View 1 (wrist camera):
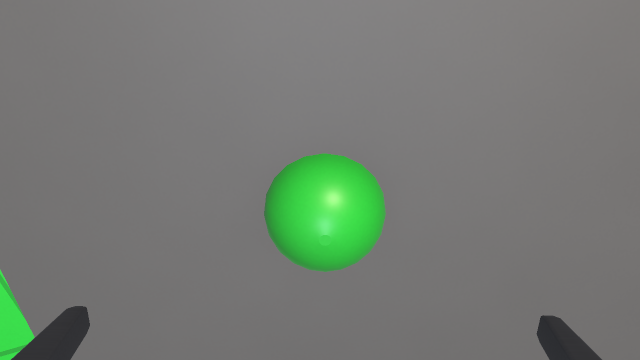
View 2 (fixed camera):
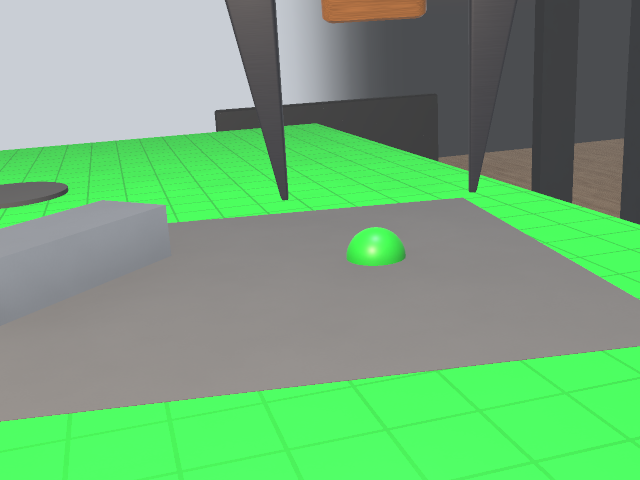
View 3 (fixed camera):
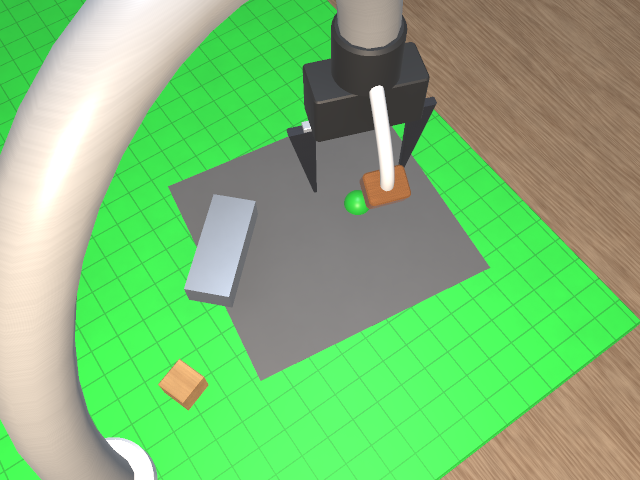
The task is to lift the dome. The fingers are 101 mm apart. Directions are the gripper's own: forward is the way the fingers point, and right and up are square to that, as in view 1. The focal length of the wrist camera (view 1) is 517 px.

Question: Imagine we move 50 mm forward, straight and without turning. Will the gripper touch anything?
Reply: Yes

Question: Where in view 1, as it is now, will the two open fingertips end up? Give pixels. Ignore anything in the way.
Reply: [155, 215] and [476, 222]
